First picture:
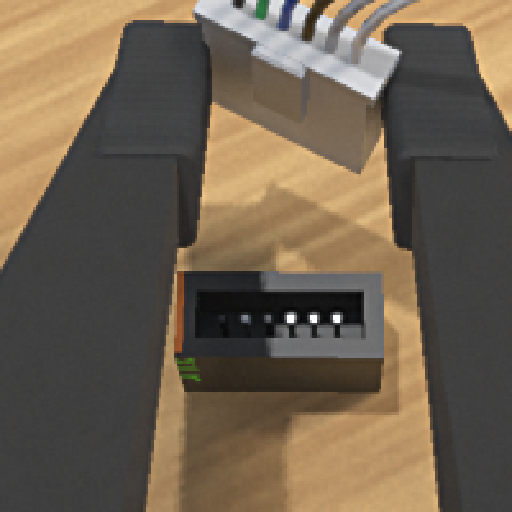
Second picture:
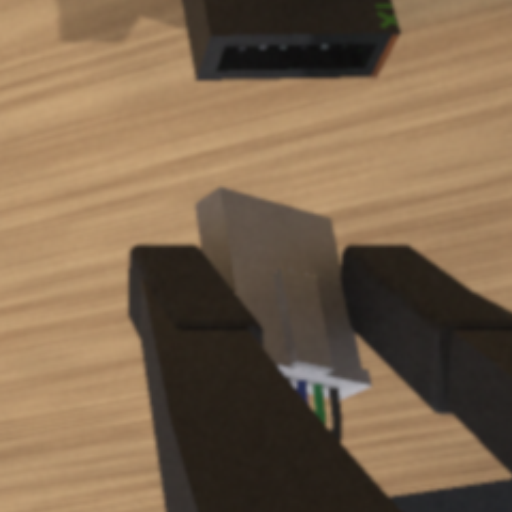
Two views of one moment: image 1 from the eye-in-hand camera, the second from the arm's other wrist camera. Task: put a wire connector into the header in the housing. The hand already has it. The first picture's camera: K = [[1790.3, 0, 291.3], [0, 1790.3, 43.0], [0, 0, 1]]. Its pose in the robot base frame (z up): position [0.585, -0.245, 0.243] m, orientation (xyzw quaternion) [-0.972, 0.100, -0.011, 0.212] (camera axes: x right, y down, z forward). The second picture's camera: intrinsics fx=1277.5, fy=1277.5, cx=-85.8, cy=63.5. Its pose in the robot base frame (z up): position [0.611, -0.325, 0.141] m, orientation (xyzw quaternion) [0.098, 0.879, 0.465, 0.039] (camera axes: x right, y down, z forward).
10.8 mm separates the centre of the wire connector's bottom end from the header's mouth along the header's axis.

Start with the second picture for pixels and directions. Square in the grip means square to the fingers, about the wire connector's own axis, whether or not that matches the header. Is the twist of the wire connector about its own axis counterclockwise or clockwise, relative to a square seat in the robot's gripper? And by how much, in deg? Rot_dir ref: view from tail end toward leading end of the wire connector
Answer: clockwise, 27 degrees
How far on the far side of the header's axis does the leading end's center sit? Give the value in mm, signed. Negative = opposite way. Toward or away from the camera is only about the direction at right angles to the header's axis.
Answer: 16.7
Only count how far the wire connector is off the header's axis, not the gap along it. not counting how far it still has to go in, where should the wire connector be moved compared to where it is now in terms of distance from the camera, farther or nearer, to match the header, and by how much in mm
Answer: nearer, 16.7 mm
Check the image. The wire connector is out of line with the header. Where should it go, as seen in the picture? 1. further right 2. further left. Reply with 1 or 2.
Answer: 1
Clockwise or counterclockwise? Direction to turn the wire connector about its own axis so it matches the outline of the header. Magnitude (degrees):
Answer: counterclockwise, 27 degrees
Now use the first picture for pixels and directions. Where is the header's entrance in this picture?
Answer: (279, 314)
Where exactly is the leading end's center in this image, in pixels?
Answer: (295, 119)
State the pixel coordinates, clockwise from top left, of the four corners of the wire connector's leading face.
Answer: (232, 64), (380, 137), (359, 176), (210, 102)
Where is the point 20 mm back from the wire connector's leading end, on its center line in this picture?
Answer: (295, 42)
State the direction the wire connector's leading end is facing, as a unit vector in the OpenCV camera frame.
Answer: [0.00, 0.41, 0.91]
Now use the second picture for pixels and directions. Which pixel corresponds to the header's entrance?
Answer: (295, 57)
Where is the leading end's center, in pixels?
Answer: (263, 209)
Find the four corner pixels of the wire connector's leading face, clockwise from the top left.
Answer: (194, 201), (219, 184), (330, 216), (304, 232)
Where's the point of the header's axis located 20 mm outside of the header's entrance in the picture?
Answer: (330, 204)
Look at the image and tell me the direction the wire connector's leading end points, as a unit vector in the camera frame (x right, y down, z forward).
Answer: [0.00, -0.82, 0.57]
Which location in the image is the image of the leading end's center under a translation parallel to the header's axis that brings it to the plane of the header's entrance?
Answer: (248, 136)
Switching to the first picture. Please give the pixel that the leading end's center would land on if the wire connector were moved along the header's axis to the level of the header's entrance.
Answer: (296, 156)
